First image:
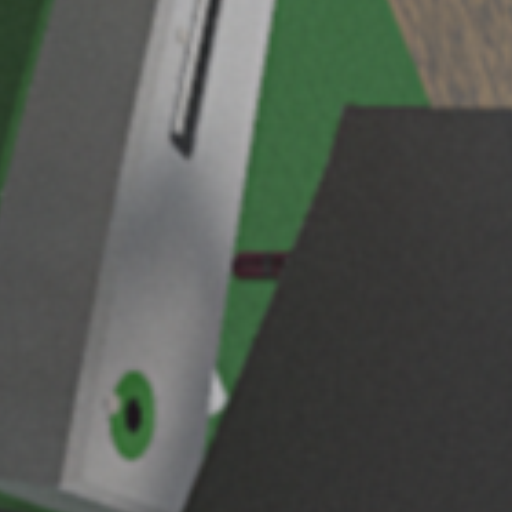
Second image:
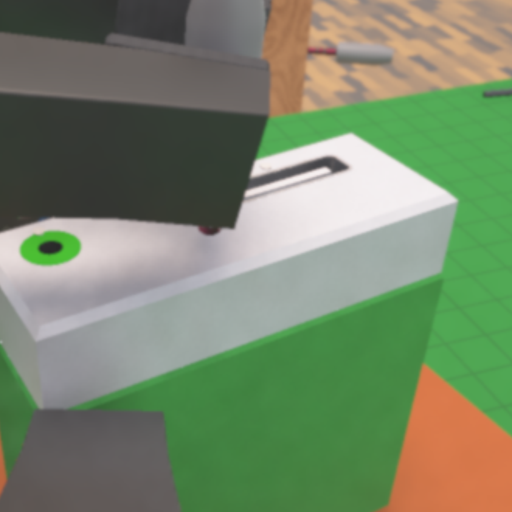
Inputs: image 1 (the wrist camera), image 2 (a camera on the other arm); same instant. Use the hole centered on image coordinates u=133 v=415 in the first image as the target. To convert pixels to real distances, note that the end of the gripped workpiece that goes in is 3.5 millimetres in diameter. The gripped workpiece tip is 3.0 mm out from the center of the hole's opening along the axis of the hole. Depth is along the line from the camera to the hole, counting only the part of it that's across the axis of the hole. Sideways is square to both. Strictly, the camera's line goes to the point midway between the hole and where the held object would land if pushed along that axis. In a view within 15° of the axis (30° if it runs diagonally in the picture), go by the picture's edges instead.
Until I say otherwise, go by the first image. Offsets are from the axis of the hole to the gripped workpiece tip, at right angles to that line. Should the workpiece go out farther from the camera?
No
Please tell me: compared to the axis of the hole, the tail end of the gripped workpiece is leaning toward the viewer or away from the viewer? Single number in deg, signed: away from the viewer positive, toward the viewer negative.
1
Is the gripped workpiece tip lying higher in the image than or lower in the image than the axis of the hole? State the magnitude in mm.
17.0 mm higher
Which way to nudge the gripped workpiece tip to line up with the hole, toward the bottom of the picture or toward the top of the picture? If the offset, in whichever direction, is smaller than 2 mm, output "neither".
Down
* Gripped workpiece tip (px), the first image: (234, 266)
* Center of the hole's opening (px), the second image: (50, 247)
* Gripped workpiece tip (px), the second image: (209, 231)
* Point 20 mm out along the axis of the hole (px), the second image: (39, 129)
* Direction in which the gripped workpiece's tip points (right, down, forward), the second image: [0.01, 0.81, 0.59]
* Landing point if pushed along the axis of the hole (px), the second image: (208, 248)
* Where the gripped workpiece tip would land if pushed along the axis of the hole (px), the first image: (210, 266)
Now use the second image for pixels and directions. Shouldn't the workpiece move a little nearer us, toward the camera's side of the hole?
No
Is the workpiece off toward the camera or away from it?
toward
